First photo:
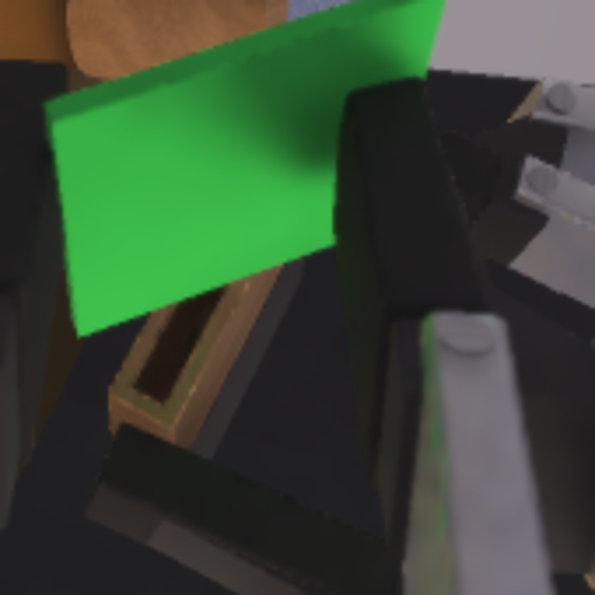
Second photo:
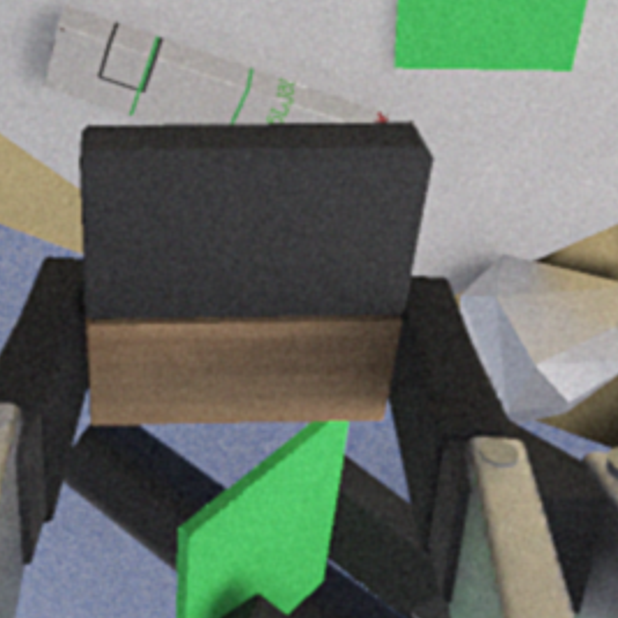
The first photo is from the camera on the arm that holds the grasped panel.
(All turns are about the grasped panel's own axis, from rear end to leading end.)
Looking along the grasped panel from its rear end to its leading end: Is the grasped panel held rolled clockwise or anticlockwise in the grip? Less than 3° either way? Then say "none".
Anticlockwise

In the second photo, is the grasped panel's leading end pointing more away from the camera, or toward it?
Toward
